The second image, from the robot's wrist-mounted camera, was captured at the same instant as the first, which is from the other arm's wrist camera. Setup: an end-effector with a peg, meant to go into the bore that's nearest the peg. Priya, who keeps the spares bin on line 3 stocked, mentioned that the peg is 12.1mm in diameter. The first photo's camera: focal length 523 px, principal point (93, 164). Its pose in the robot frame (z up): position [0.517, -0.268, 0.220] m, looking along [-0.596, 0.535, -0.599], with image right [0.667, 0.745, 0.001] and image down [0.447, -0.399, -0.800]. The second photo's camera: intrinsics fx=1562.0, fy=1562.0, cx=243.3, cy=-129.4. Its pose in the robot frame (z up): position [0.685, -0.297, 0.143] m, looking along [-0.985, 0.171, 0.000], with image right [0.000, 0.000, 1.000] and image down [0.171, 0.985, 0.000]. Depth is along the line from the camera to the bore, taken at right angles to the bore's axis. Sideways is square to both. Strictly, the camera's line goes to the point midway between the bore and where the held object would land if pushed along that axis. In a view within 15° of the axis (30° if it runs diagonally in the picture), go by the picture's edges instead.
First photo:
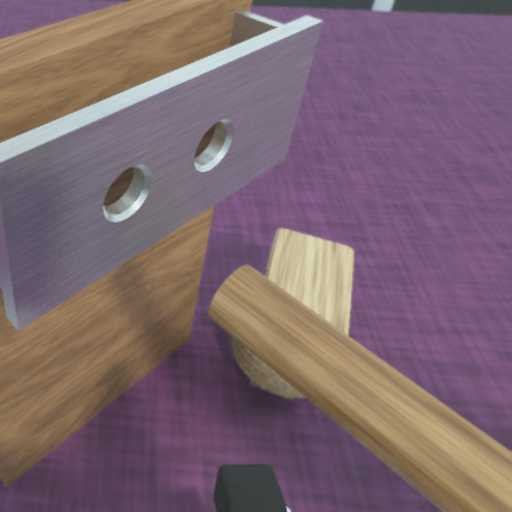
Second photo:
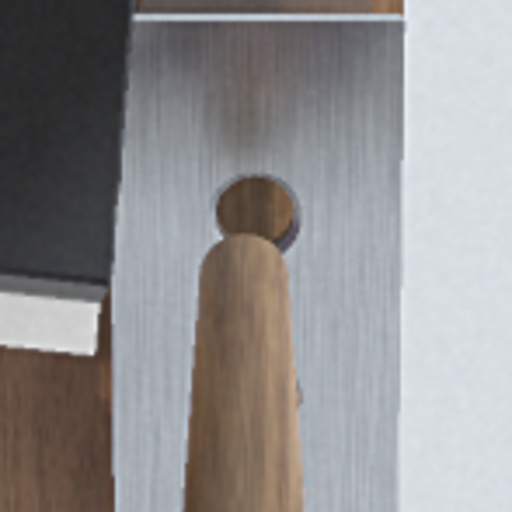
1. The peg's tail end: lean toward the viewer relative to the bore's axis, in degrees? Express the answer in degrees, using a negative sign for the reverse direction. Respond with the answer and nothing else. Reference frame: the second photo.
0
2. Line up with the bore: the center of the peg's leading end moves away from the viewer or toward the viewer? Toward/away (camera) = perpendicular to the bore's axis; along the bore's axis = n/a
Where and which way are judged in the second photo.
away
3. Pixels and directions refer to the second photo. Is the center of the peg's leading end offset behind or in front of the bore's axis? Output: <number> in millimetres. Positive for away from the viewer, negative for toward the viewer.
-3.0
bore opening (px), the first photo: (128, 193)
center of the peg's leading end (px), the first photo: (230, 292)
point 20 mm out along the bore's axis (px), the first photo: (196, 244)
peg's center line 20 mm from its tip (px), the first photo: (330, 368)
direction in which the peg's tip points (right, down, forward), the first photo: [-0.64, -0.46, 0.62]
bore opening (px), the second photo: (254, 217)
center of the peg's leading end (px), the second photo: (243, 277)
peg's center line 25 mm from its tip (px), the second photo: (243, 358)
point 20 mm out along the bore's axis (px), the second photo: (255, 266)
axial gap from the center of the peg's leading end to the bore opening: 31.2 mm
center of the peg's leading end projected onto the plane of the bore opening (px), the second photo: (243, 198)
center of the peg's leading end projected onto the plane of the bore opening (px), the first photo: (117, 205)
